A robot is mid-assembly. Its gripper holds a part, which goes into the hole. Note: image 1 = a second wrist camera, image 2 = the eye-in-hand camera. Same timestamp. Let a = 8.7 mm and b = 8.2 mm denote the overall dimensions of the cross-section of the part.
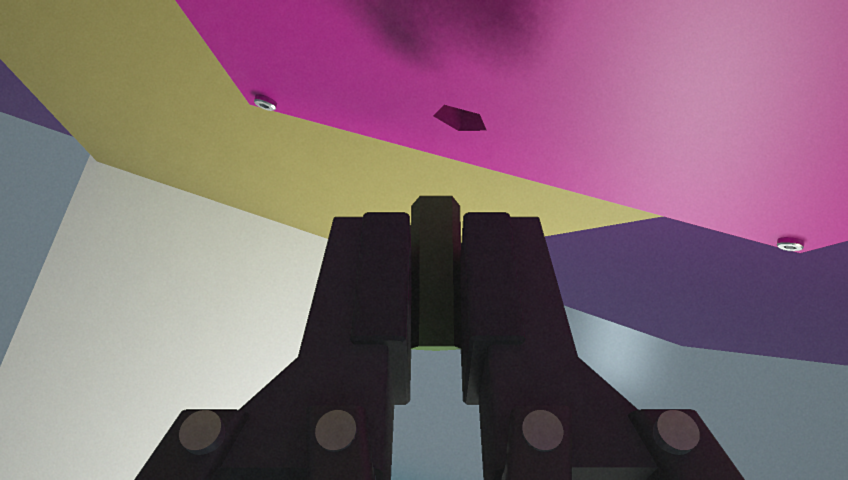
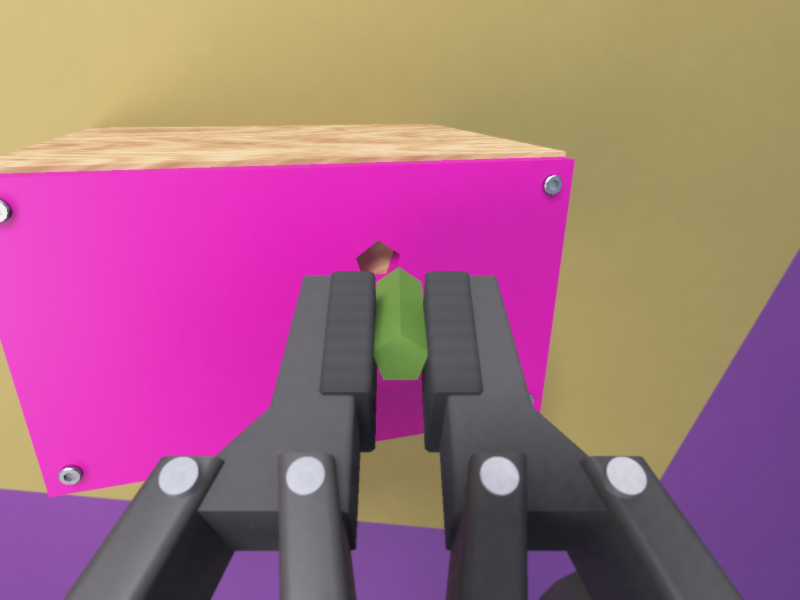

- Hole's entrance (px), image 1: (460, 119)
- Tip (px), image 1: (435, 203)
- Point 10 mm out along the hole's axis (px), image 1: (445, 171)
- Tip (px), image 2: (399, 288)
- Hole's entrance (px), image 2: (378, 263)
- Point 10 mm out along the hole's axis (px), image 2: (390, 278)
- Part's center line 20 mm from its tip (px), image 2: (400, 343)
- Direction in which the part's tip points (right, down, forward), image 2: [0.00, -0.46, 0.89]
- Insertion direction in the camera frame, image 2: [-0.27, -0.37, 0.89]
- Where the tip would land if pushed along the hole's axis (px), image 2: (378, 263)
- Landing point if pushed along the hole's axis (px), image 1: (459, 119)
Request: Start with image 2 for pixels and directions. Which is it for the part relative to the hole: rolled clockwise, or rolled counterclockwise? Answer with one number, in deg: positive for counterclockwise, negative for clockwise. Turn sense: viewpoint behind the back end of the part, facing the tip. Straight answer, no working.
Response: 1
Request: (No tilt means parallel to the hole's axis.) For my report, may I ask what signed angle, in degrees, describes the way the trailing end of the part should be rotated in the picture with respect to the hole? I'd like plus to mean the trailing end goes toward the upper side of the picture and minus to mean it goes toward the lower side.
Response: +5°
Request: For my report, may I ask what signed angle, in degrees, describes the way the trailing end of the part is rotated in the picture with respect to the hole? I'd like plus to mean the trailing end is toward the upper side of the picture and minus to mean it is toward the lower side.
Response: -5°
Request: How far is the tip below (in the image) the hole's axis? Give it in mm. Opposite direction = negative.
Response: -0.1
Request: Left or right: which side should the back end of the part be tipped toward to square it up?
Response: Right
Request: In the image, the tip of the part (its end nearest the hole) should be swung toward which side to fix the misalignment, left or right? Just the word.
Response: left
